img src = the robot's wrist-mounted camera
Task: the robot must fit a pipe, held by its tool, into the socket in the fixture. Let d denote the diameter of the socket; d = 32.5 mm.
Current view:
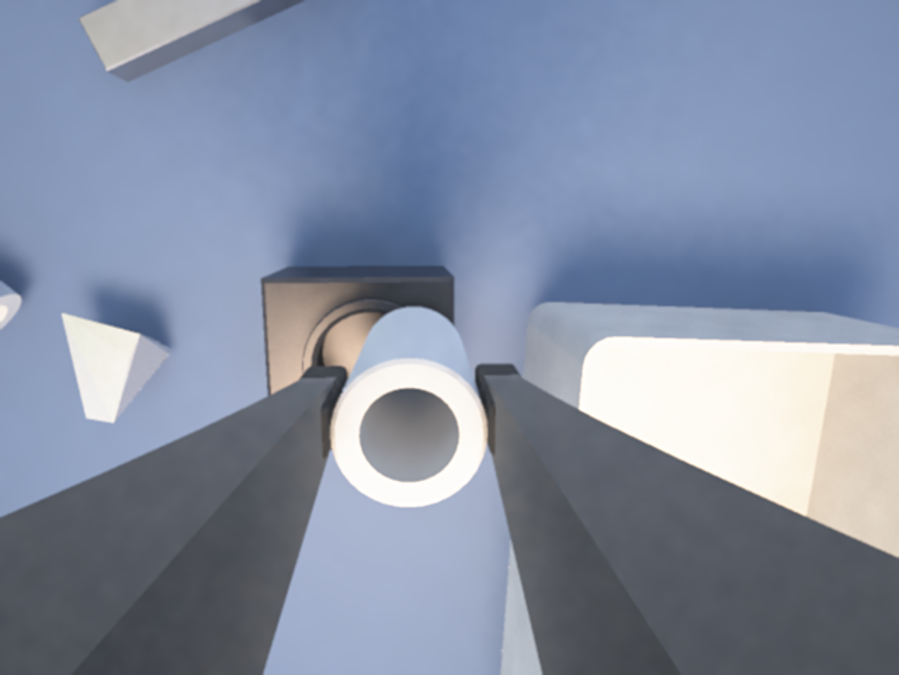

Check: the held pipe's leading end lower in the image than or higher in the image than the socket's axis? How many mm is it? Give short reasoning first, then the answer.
Tip at [413, 356], socket at [371, 367]
Gap along the axis ≈ 2.2 mm
Pushed straight in, it lands at [413, 355]
Its miss has a component of 11.1 px toward the top of the picture
Scale that way ≈ 3.25 px/mm
Offset = 11.1 / 3.25 = 3.4 mm
Answer: higher, 3.4 mm
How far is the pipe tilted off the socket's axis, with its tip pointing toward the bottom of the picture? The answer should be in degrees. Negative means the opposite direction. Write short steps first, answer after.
Tip at [413, 356]
50 mm back along its center line: [410, 415]
If it were straight, that would be at [420, 413]
The difference has a component of 1.6 px toward the bottom of the picture
At about 4.57 px/mm, that's 1.6 / 4.57 = 0.4 mm
Its rear end leans asin(0.4 / 50) = 0° that way
Answer: 0
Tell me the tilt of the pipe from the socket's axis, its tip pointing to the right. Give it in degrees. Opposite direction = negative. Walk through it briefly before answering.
Tip at [413, 356]
50 mm back along its center line: [410, 415]
If it were straight, that would be at [420, 413]
The difference has a component of 10.2 px to the left
At about 4.79 px/mm, that's 10.2 / 4.79 = 2.1 mm
Its rear end leans asin(2.1 / 50) = 2° that way, so its tip points to the right
Answer: 2
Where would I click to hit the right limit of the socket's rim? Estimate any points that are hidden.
[425, 365]
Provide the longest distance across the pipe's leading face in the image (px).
101 px
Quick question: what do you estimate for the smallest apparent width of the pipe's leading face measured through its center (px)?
97 px
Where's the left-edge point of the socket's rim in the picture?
[315, 368]
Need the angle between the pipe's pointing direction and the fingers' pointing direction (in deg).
0°
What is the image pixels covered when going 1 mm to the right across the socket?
3.4
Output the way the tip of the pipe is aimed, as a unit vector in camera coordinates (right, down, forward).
[-0.04, -0.19, 0.98]
